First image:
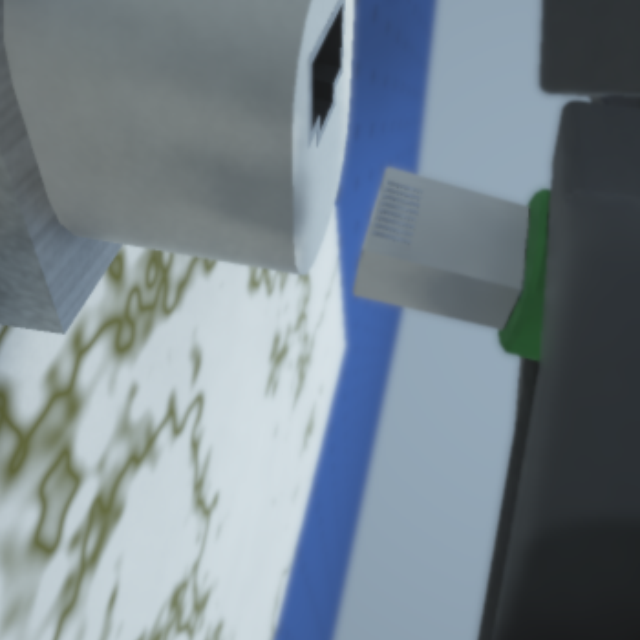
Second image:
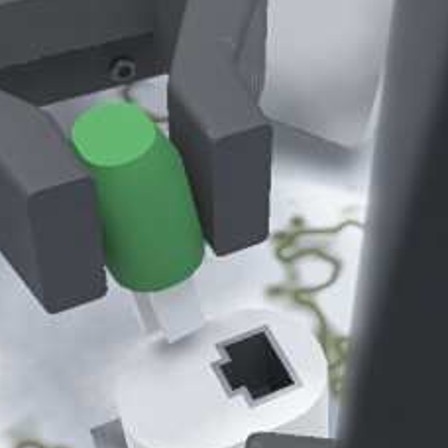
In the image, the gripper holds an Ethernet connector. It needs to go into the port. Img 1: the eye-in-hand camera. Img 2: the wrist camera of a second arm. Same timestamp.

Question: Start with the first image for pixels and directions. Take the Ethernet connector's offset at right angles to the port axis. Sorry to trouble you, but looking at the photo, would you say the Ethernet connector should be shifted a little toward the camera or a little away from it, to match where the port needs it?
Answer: away
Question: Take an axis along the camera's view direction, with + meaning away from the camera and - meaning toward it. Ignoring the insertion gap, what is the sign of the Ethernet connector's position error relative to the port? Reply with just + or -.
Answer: -
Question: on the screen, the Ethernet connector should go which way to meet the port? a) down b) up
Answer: b
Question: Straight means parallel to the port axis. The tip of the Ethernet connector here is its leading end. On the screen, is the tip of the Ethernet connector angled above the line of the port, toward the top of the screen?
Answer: Yes
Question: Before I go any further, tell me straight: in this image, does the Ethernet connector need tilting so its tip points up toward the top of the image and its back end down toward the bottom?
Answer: No
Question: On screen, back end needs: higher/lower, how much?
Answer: Higher, 4°
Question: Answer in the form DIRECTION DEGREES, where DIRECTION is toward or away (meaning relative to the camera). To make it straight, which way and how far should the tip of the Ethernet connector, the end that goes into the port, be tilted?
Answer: away 3
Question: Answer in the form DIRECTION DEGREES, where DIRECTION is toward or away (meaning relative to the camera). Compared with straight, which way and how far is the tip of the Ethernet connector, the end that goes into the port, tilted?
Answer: toward 3
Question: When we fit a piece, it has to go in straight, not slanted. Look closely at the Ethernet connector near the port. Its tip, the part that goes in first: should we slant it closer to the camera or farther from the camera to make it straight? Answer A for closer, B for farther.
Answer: B
